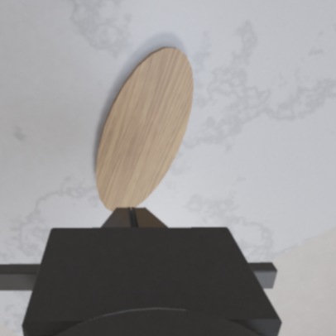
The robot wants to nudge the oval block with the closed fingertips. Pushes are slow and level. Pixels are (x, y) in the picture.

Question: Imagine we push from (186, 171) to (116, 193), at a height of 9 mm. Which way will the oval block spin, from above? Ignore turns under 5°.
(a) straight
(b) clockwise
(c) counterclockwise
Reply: b
